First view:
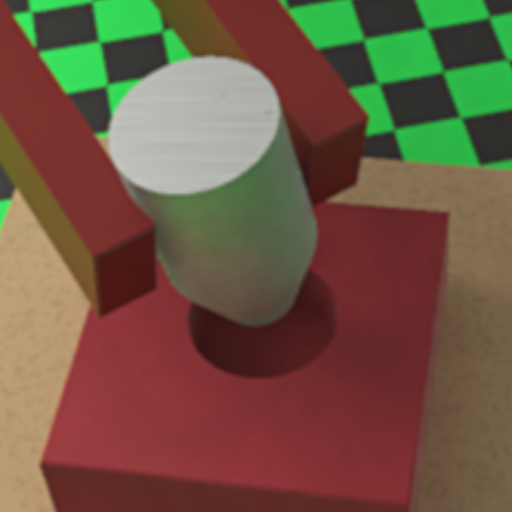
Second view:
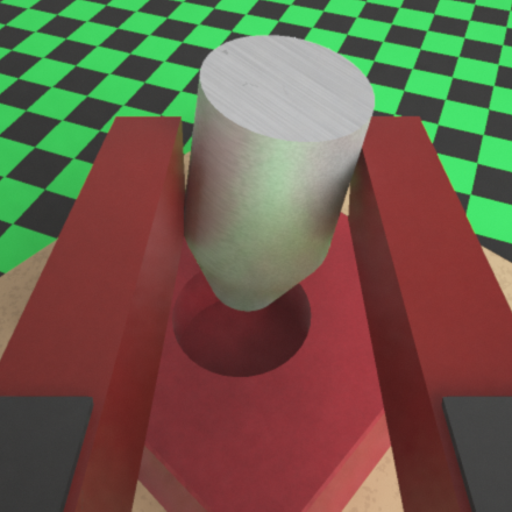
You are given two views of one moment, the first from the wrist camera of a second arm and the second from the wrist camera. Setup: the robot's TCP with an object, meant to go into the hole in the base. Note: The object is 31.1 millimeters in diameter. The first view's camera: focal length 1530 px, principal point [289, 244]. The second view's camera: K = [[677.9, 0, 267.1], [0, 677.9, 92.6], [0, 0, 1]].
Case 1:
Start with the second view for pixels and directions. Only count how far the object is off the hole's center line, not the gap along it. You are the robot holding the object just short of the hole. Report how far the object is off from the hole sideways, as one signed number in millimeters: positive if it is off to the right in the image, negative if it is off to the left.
+1 mm

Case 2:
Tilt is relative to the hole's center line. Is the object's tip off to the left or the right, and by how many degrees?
The left, 9°

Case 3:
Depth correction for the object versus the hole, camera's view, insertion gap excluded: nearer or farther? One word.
nearer
